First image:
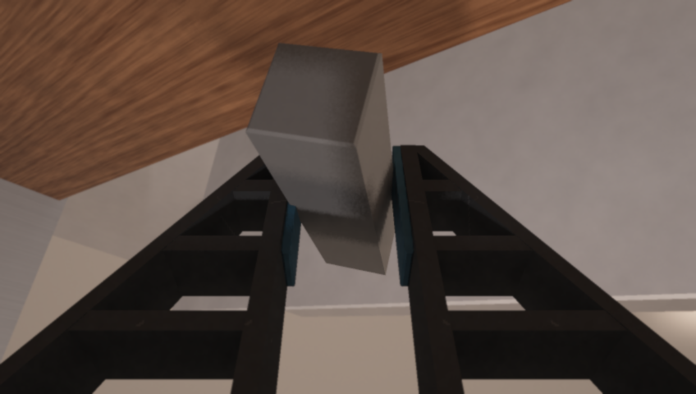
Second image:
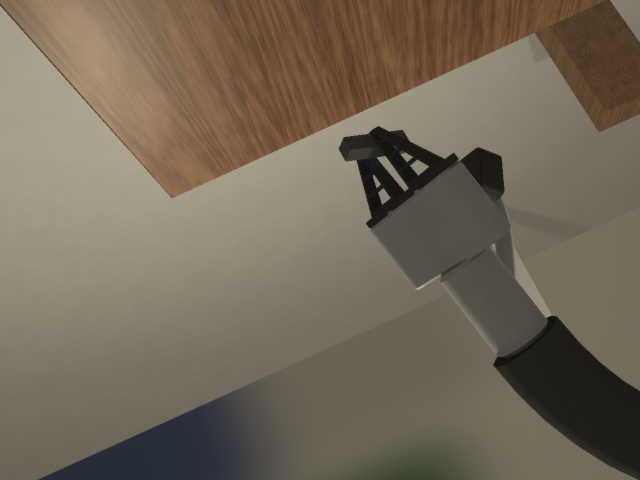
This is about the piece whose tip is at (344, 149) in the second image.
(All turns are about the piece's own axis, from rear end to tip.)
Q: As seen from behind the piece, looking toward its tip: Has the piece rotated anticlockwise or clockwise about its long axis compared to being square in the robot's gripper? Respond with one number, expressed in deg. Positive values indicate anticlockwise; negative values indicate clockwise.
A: -14
